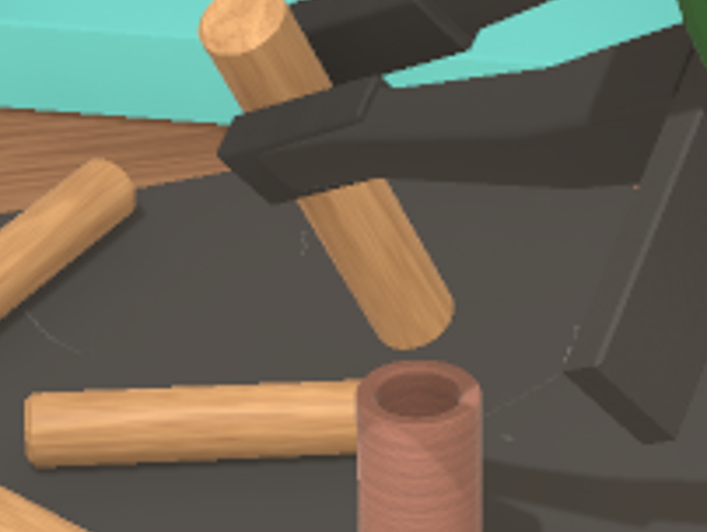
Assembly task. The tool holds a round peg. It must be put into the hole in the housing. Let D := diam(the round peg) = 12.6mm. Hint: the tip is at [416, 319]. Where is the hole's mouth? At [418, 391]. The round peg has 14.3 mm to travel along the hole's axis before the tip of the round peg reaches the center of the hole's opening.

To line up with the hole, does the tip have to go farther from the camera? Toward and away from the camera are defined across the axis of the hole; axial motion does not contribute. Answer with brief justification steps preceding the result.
Tip at [416, 319], hole at [418, 391]
Gap along the axis ≈ 14.3 mm
Pushed straight in, it lands at [418, 399]
Its miss has a component of 8.0 px closer to the camera
Scale that way ≈ 3.51 px/mm
Offset = 8.0 / 3.51 = 2.3 mm
Answer: Yes
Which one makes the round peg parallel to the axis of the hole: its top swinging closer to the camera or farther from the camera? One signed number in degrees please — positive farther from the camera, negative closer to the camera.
20
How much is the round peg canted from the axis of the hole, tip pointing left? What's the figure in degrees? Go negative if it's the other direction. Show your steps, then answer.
Tip at [416, 319]
50 mm back along its center line: [293, 108]
If it were straight, that would be at [411, 20]
The difference has a component of 118.0 px left
At about 7.13 px/mm, that's 118.0 / 7.13 = 16.5 mm
Its top leans asin(16.5 / 50) = 19° that way, so its tip points right
Answer: -19
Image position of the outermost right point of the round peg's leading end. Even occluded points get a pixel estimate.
[448, 312]
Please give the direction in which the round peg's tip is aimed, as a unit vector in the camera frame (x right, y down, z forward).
[0.27, 0.55, 0.79]
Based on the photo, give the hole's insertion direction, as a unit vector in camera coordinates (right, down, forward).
[-0.04, 0.82, 0.57]
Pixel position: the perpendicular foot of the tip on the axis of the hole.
[416, 312]
